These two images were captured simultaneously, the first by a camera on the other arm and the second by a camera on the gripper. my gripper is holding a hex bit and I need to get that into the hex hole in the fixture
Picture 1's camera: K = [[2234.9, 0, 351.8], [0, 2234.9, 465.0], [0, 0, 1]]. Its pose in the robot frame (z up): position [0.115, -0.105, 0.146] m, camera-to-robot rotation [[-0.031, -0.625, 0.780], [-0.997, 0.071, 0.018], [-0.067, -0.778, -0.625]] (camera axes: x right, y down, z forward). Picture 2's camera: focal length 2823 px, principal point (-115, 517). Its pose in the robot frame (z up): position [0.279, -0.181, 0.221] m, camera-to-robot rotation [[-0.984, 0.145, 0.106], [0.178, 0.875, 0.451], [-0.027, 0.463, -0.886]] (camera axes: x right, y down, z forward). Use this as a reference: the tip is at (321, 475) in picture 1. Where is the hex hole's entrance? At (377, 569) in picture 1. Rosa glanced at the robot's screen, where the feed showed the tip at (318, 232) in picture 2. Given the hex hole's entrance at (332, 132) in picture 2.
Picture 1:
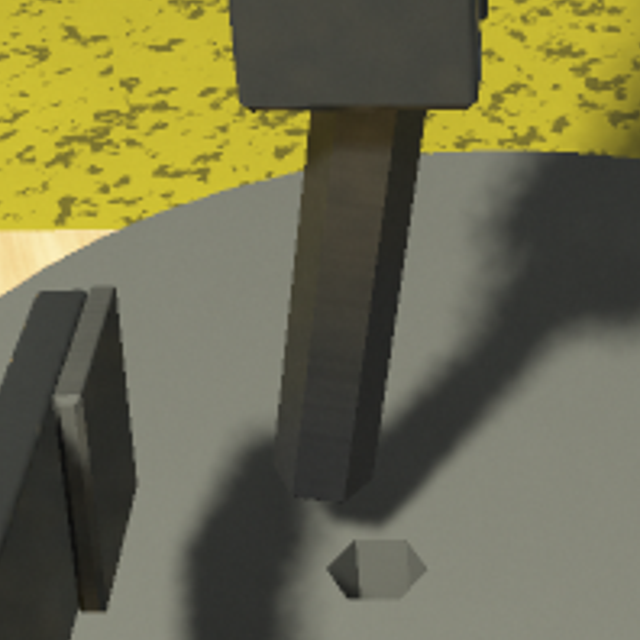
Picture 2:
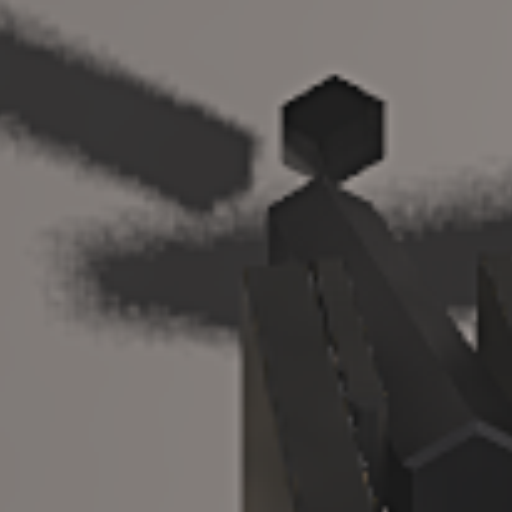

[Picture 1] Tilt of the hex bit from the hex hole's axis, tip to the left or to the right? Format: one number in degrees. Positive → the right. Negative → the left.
-9.7

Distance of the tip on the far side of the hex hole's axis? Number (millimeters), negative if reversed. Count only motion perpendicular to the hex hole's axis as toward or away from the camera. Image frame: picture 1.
2.6

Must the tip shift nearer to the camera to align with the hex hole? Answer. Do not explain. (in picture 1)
yes

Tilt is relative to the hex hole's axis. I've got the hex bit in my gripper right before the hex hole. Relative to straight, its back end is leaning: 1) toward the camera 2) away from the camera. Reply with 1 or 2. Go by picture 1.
1
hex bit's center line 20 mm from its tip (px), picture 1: (345, 289)
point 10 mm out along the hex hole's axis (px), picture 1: (370, 481)
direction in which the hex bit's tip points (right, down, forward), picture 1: [-0.10, 0.76, 0.64]
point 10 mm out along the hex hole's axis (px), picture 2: (348, 180)
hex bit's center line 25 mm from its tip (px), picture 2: (364, 312)
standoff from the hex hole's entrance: 9.0 mm
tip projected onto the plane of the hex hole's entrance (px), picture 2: (305, 188)
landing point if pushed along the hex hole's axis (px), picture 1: (329, 553)

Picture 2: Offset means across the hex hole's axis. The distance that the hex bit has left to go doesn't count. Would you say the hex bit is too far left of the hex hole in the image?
Yes

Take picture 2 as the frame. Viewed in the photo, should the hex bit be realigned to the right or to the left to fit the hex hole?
Right

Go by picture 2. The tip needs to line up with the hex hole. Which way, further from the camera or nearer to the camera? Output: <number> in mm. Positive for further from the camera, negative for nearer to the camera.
-3.7

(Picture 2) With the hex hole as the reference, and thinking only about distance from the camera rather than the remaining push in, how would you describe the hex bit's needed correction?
Closer to the camera
